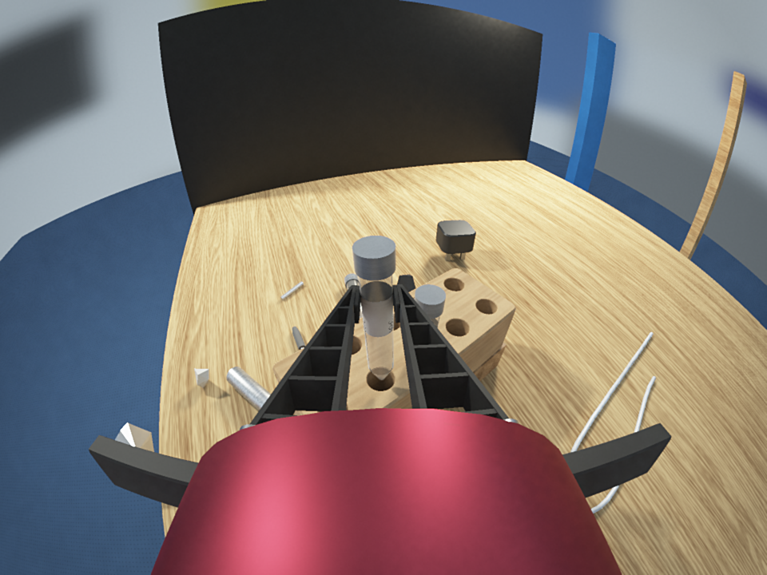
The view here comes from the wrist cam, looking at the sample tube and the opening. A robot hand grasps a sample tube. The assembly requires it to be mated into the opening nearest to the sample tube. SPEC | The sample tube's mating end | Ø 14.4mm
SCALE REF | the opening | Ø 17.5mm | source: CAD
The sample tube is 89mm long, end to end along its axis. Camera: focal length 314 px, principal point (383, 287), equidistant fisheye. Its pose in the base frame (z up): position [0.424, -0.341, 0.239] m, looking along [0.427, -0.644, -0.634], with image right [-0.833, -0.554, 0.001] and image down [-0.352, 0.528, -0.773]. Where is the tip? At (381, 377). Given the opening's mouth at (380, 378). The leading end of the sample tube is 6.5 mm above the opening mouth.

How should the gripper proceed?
Shift the sample tube 3.3 mm away from the viewer. Then guide it straight in.
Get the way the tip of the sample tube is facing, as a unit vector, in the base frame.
[-0.03, -0.02, -1.00]
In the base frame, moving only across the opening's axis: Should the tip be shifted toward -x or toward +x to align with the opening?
+x
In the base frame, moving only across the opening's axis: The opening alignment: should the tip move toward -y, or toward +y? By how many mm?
2.5 mm -y
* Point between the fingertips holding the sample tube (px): (376, 293)
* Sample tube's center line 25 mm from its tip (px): (380, 350)
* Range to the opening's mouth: 19.4 cm
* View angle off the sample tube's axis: 34.3 deg
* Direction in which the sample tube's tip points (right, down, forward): [0.03, 0.77, 0.63]
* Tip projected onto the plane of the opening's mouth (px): (381, 383)
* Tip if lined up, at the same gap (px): (380, 372)
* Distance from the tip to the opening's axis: 3.4 mm
